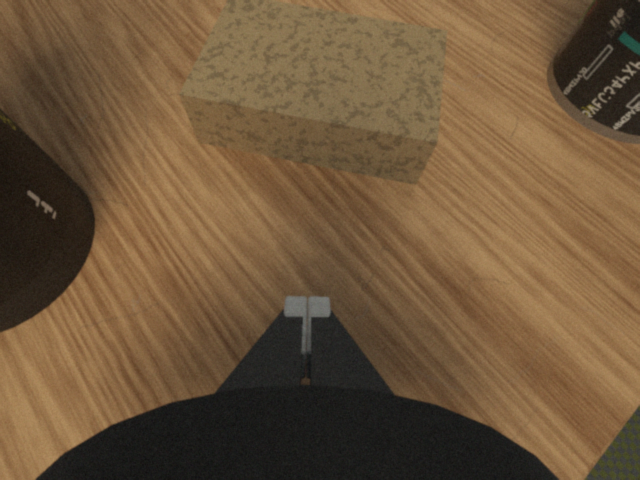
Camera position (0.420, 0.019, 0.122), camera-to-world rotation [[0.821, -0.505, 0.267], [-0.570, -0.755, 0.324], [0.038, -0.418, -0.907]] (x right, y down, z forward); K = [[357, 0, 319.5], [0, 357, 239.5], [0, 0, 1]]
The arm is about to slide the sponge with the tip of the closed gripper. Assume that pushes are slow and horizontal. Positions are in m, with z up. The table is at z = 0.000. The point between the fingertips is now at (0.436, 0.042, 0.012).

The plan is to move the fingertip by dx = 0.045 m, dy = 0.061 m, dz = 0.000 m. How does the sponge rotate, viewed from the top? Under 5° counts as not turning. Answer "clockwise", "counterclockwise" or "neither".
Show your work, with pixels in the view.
The push goes from (307, 307) to (315, 118).
In the view, it goes mostly up.
The center of mass is at (321, 87).
The push's line passes through the center of mass.
Pushing up, through the center of mass, slides it with almost no turn.
Answer: neither

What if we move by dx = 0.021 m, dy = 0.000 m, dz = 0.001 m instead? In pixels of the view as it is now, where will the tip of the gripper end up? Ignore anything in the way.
(361, 270)

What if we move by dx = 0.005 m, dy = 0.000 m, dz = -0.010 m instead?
(319, 306)

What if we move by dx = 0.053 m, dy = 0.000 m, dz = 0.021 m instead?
(454, 191)

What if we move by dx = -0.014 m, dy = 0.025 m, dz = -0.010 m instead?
(233, 279)

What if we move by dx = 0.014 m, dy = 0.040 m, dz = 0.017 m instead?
(273, 166)

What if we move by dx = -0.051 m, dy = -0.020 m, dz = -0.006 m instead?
(190, 478)
